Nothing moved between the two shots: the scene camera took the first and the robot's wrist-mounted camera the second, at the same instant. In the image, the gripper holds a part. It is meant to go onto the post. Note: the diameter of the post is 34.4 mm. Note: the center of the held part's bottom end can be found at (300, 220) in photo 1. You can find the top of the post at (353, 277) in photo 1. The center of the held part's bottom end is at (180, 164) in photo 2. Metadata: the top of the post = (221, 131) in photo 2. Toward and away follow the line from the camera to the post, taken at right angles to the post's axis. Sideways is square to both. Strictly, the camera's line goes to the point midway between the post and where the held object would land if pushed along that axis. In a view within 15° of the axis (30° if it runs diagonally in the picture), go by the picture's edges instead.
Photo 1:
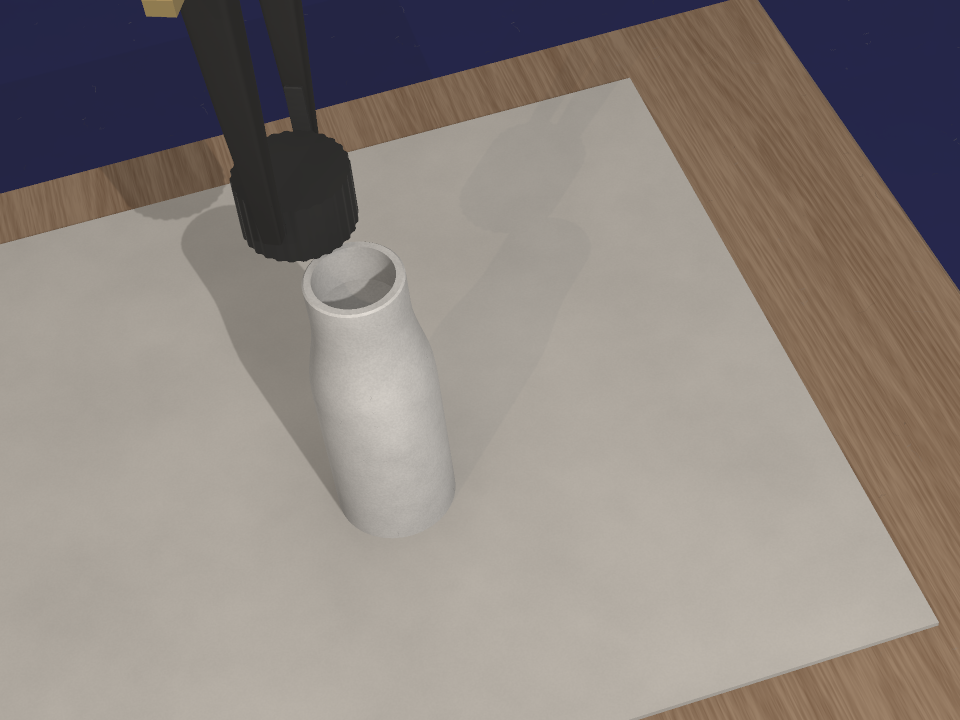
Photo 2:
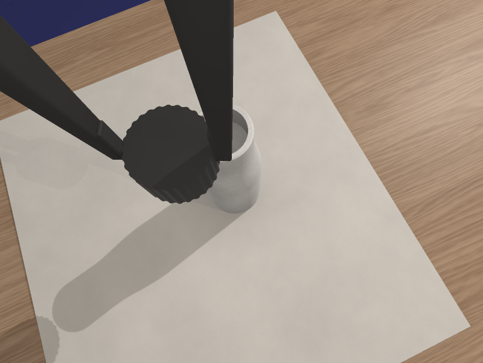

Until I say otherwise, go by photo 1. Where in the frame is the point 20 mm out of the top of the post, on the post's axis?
(344, 234)

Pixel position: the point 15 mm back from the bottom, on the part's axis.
(293, 187)

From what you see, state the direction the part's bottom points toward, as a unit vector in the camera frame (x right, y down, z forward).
[0.06, 0.66, 0.75]

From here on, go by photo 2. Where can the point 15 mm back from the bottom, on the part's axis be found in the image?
(172, 152)

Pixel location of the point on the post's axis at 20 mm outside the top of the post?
(216, 111)

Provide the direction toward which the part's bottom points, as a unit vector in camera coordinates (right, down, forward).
[0.05, 0.30, 0.95]

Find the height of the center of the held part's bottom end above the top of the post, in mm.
6

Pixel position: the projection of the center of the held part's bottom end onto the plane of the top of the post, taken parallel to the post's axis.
(183, 168)

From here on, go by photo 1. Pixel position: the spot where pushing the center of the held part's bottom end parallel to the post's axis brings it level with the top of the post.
(303, 233)

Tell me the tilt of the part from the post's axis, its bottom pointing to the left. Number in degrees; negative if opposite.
1

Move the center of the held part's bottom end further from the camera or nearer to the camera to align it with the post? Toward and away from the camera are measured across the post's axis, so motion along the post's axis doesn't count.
nearer

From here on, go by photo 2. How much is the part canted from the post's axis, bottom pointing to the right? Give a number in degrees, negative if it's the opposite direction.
0
